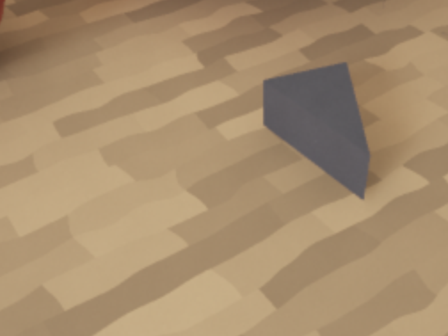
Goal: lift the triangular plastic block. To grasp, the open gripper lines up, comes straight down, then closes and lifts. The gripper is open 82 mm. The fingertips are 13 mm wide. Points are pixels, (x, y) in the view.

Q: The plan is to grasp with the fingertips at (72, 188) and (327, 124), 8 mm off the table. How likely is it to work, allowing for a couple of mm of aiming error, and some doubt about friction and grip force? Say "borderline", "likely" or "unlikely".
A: unlikely
